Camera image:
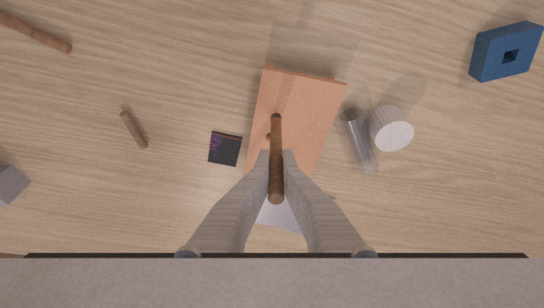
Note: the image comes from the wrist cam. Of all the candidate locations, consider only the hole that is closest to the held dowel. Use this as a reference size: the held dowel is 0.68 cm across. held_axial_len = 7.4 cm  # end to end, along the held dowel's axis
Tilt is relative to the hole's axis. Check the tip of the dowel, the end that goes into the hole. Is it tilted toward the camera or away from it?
Away from it
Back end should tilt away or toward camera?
away
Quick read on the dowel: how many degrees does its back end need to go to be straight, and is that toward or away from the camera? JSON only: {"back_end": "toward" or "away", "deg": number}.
{"back_end": "away", "deg": 8.2}
